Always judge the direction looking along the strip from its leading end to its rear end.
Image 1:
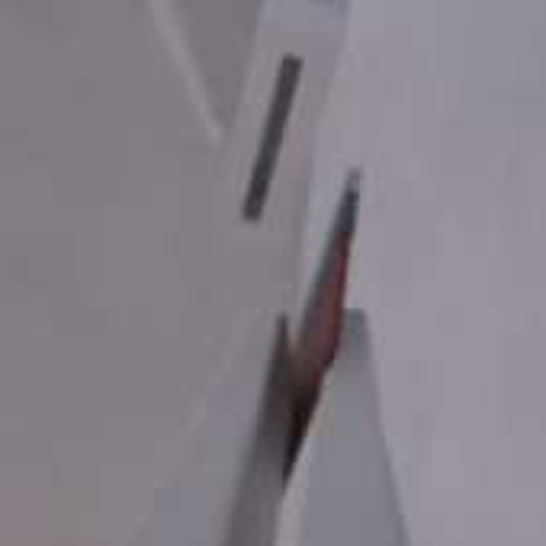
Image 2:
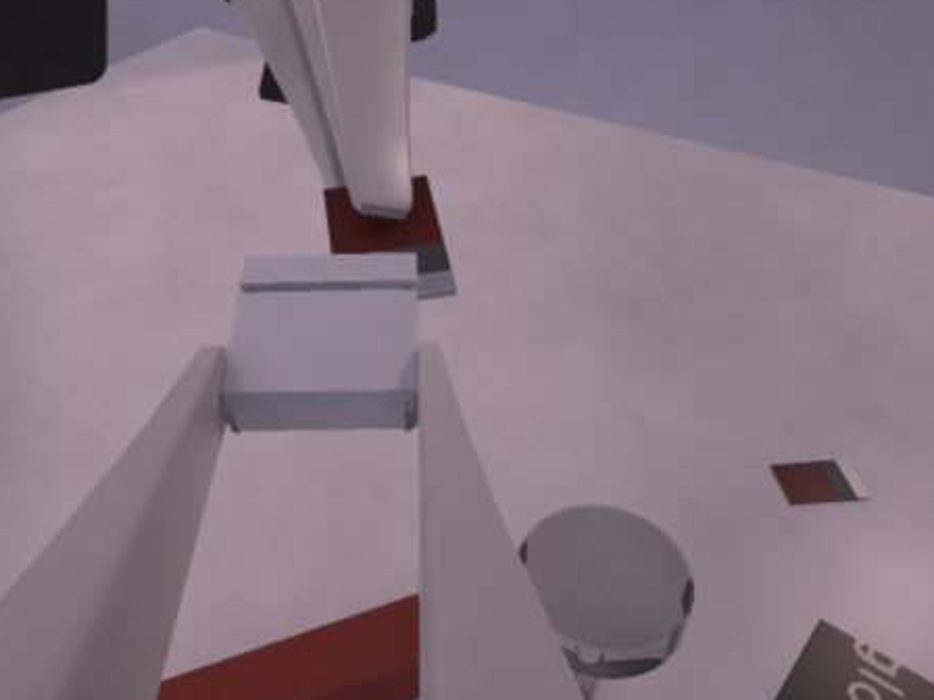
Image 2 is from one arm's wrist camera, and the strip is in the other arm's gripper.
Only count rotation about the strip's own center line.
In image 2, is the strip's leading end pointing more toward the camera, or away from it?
Toward
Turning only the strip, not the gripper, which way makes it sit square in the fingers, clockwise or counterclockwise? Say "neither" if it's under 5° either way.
Clockwise
